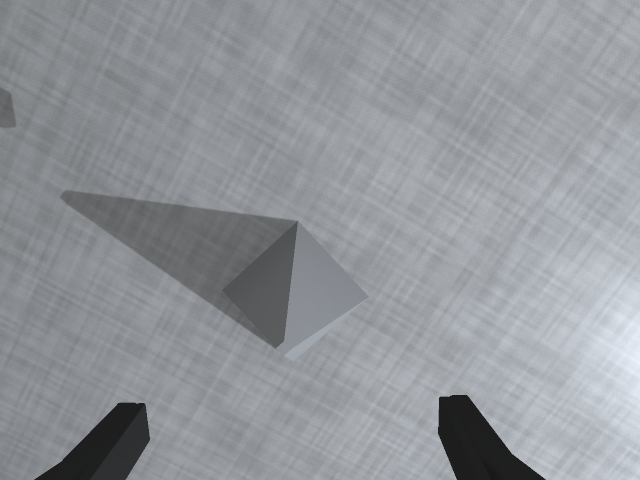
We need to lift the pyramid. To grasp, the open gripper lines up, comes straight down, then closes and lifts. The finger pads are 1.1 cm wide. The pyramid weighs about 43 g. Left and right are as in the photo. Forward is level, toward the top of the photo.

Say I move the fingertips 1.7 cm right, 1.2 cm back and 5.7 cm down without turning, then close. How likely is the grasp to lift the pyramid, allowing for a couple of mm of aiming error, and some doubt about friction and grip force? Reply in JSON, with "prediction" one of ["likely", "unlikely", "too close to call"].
{"prediction": "unlikely"}
